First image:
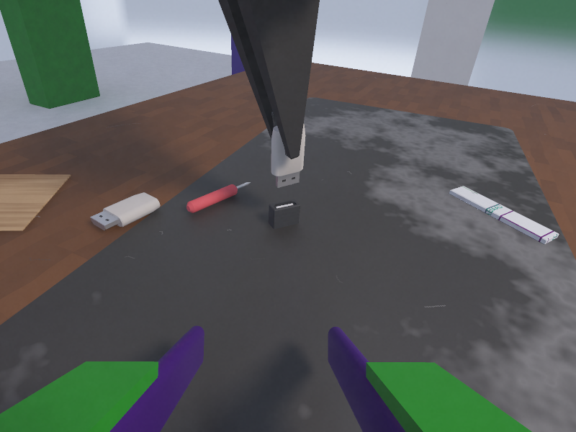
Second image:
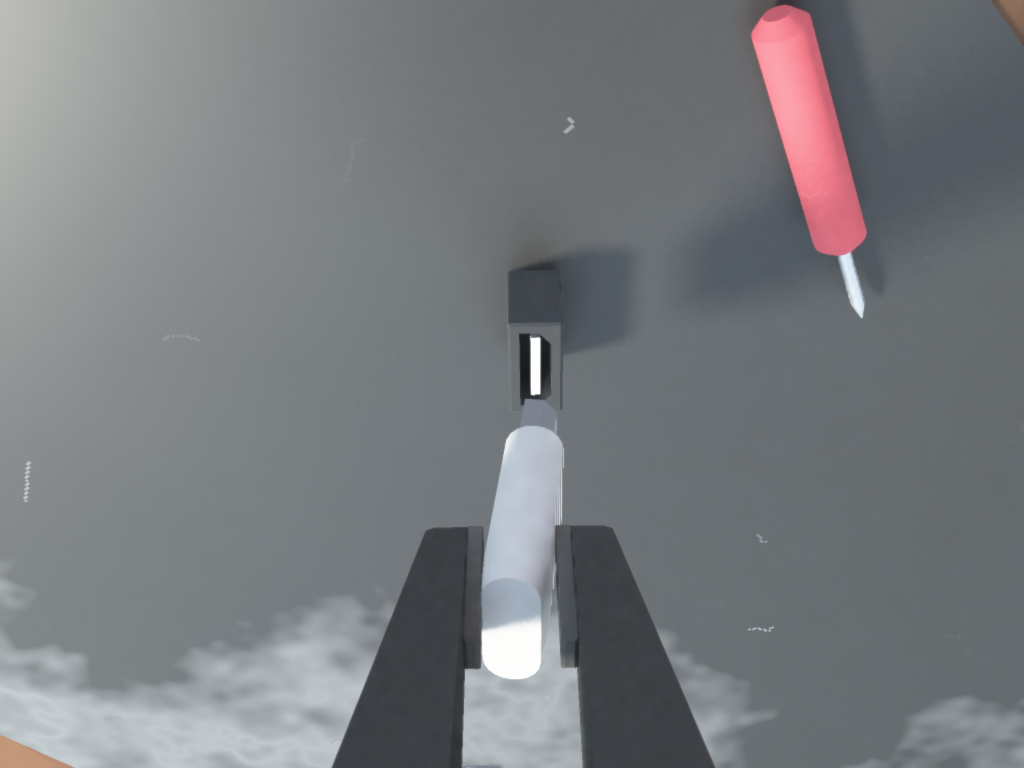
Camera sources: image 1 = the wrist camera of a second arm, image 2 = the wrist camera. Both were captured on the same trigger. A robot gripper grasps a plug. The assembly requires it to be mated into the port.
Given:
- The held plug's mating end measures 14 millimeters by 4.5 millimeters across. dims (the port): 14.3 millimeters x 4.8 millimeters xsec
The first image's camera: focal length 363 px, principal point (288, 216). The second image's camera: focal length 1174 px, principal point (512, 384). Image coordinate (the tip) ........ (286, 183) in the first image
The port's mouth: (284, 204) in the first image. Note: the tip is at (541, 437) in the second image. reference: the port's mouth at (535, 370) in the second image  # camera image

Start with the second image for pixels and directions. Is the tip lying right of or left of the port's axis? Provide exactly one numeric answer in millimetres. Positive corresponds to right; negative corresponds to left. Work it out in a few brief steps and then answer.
Tip at (541, 437), port at (535, 370)
Gap along the axis ≈ 14.1 mm
Pushed straight in, it lands at (538, 373)
Its miss has a component of 3.0 px right
Scale that way ≈ 6.59 px/mm
Offset = 3.0 / 6.59 = 0.5 mm
Final answer: 0.5
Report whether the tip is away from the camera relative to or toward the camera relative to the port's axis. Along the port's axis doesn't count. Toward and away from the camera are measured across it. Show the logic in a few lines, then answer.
The second image: tip at (541, 437), port at (535, 370)
The first image: tip at (286, 183), port at (284, 204)
Let g be the gap along the axis, d the offset away from the second image's camera, and s the offset to the right in the second image
s ≈ 0.5 mm
In the second image it looks 9.7 mm out along the axis: 0.65 g + 0.76 d = 9.7
In the first image it looks 0.4 mm across the axis (right is positive): 0.87 d - 0.49 s = 0.4
Solving: g = 14.1 mm, d = 0.7 mm
Final answer: away
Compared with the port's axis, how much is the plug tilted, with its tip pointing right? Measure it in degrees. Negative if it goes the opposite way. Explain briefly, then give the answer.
Tip at (541, 437)
30 mm back along its center line: (517, 590)
If it were straight, that would be at (546, 606)
The difference has a component of 28.8 px left
At about 8.12 px/mm, that's 28.8 / 8.12 = 3.5 mm
Its rear end leans asin(3.5 / 30) = 7° that way, so its tip points right
Final answer: 7
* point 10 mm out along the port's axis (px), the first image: (285, 190)
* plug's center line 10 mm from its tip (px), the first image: (287, 169)
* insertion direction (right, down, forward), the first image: [-0.06, 0.84, 0.54]
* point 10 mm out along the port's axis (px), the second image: (537, 415)
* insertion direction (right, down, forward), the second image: [-0.01, -0.66, 0.75]
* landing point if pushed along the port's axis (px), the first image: (285, 203)
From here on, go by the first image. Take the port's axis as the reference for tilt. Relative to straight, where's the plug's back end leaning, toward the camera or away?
It's leaning toward the camera.
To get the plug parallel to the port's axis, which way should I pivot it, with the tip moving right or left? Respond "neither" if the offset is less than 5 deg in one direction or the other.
neither
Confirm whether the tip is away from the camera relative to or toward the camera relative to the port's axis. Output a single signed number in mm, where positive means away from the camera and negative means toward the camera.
0.7
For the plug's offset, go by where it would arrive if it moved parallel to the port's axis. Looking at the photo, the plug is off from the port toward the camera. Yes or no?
No
